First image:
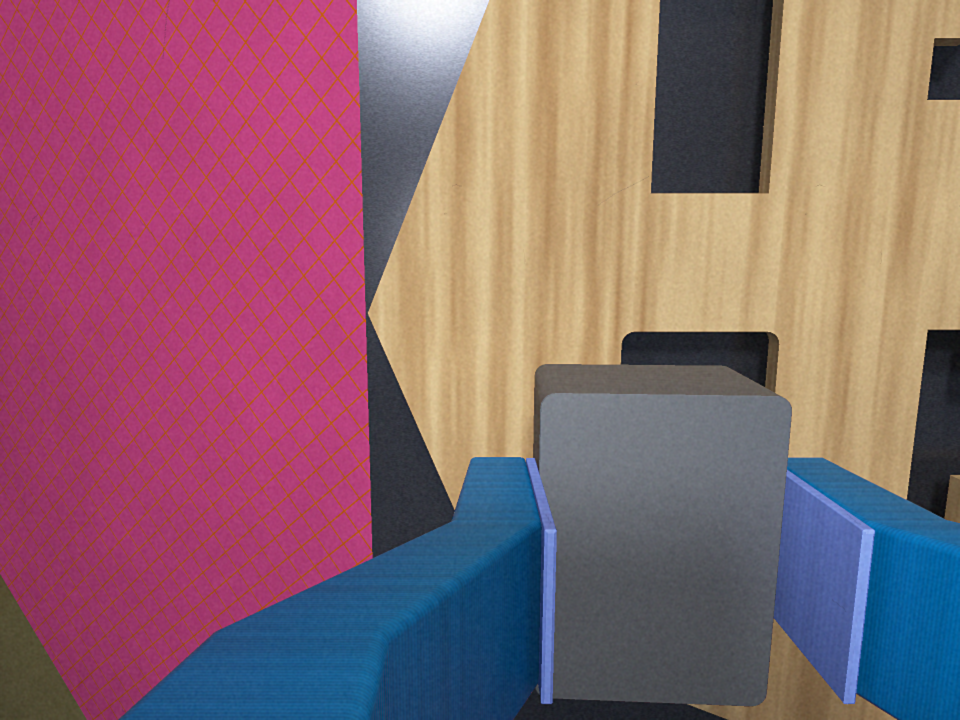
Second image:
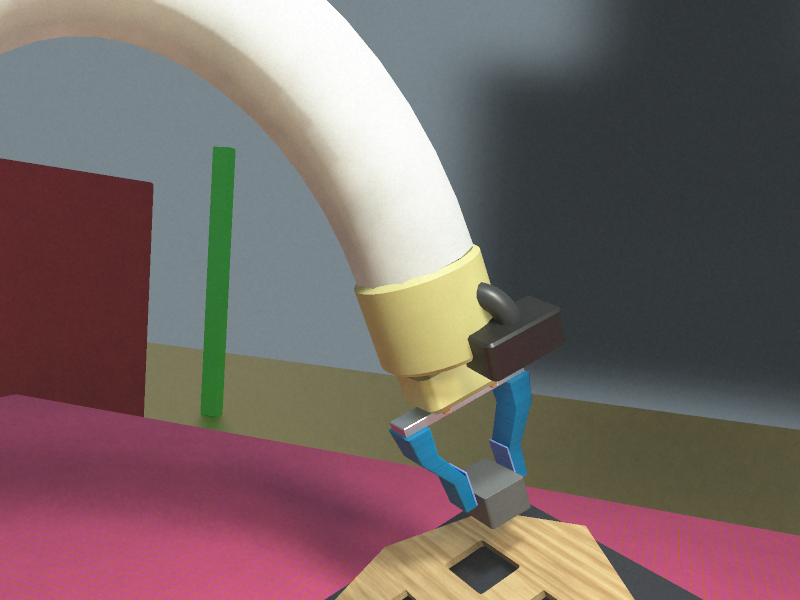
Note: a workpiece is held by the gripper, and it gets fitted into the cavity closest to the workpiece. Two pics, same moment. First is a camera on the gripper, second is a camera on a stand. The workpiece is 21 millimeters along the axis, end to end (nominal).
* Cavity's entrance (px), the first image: (694, 436)
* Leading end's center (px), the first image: (628, 494)
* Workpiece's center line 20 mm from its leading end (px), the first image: (655, 553)
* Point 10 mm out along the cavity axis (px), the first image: (712, 451)
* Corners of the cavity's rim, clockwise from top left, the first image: (622, 331), (780, 331), (763, 534), (613, 534)
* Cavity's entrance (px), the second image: (481, 565)
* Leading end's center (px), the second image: (492, 506)
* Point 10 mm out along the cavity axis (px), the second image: (476, 552)
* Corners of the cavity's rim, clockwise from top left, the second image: (443, 564), (481, 539), (521, 566), (480, 595)
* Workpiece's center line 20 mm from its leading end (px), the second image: (485, 478)
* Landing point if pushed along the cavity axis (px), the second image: (506, 547)
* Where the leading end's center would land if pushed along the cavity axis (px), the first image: (592, 438)

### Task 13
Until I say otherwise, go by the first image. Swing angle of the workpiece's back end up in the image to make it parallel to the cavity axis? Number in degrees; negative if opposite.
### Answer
0

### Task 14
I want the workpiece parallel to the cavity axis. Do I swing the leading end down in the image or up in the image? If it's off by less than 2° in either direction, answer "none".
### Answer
none

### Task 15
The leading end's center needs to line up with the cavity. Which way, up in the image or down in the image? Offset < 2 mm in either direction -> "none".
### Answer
none

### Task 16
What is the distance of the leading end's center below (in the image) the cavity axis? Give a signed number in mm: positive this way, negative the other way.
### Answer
0.5

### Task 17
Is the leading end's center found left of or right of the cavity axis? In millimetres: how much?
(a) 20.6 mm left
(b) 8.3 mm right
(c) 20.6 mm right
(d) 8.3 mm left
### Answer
a

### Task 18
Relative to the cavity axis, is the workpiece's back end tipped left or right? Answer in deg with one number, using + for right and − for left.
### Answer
-3

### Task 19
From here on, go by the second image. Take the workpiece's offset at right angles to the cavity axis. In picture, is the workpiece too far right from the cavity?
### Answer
Yes

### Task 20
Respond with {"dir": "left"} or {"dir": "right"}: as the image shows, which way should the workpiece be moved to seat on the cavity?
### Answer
{"dir": "left"}
